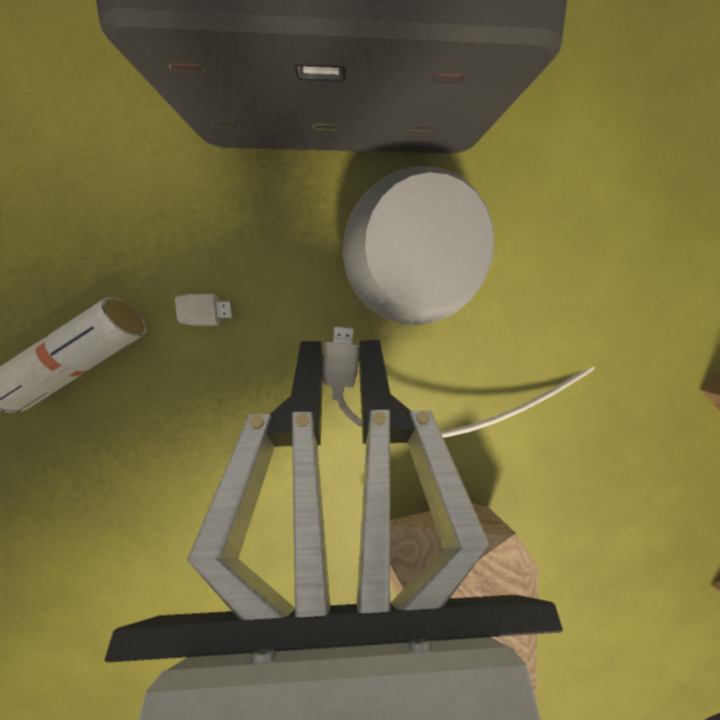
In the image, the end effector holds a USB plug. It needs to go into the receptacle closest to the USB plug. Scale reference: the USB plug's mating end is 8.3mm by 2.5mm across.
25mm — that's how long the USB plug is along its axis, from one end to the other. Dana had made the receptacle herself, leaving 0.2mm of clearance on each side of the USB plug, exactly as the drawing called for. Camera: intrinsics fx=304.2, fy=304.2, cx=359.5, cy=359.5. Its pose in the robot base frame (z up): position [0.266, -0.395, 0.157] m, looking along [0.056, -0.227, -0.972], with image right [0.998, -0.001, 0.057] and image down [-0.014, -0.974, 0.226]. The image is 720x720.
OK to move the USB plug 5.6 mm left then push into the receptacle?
Not yet. Tilt the USB plug's rear end 6 degrees right and 12 degrees farther from the camera, pivoting on its tip. Then make that move, and guide it straight in.

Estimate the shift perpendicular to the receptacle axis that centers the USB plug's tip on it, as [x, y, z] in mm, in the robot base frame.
[-5.6, 0.0, -0.2]

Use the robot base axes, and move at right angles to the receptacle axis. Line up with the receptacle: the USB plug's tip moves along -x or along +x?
-x

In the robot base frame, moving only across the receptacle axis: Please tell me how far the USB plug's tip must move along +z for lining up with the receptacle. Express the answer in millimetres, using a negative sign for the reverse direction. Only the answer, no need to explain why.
-0.2

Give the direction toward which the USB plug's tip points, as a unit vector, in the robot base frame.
[0.11, 0.97, -0.21]
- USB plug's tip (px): (344, 327)
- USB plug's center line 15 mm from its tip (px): (340, 362)
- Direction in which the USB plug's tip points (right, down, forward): [0.09, -1.00, -0.01]
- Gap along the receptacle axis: 73.6 mm
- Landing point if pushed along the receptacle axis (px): (341, 127)
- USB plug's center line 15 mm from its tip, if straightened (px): (344, 362)
